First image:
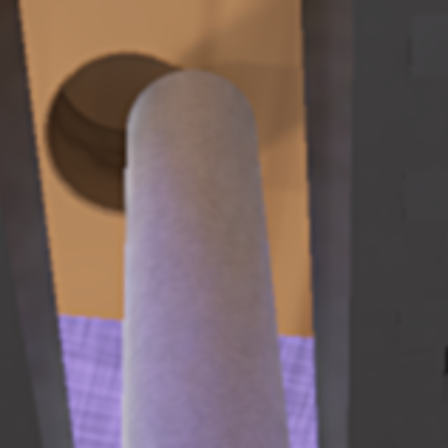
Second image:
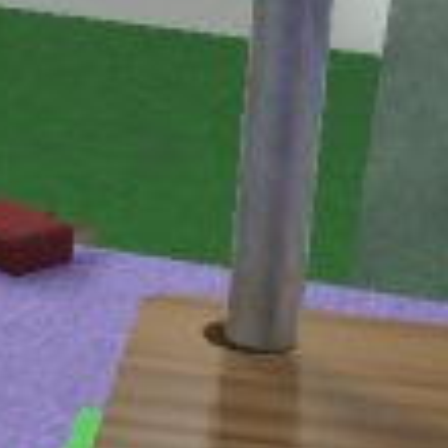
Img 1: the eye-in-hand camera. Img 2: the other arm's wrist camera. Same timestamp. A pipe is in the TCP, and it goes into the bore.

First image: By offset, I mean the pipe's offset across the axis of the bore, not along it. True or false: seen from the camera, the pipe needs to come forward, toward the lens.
False
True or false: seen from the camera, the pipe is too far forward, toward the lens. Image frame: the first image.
True
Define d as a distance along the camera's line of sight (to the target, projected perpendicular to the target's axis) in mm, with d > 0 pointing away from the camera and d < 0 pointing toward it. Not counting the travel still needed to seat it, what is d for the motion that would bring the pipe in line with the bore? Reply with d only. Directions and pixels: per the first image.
1
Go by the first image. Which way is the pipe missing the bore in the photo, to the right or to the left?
It's missing it to the right.
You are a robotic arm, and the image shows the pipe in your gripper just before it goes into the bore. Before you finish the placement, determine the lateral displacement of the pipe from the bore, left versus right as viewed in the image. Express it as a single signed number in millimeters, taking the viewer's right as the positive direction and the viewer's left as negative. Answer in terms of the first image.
+5 mm
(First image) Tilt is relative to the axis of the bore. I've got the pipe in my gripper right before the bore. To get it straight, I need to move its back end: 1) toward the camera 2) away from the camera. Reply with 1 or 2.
1
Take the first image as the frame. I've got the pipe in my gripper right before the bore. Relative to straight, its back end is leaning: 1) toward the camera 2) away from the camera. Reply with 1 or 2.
2
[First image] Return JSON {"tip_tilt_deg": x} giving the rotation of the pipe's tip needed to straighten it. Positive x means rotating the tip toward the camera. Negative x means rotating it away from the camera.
{"tip_tilt_deg": -2}
